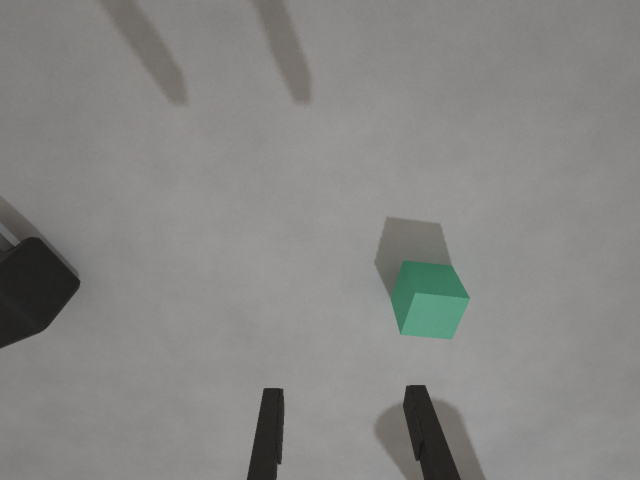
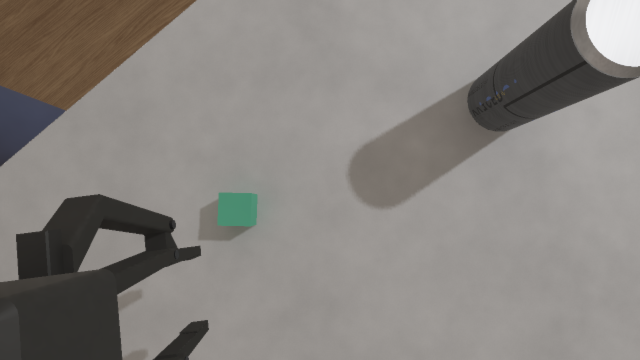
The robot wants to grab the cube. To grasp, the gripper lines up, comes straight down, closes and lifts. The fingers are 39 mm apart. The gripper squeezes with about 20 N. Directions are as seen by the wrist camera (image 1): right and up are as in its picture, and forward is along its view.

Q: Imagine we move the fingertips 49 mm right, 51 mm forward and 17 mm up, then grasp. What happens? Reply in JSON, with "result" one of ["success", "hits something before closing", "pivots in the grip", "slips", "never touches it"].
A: {"result": "never touches it"}

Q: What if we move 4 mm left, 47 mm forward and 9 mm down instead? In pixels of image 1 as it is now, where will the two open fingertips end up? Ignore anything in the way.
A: (284, 376) and (372, 374)

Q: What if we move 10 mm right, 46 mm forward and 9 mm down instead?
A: (316, 376) and (404, 374)

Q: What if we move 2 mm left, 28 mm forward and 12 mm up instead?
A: (285, 338) and (384, 336)
